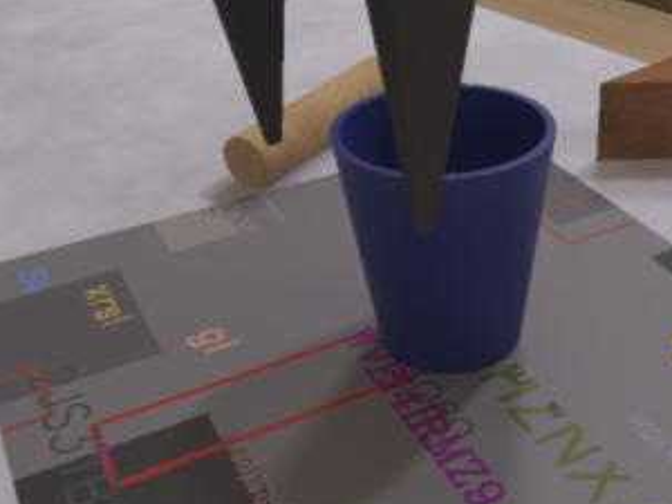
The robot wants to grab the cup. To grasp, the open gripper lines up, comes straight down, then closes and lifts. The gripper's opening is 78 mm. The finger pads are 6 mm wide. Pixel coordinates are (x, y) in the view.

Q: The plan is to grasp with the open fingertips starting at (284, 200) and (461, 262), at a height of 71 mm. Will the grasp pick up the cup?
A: No.
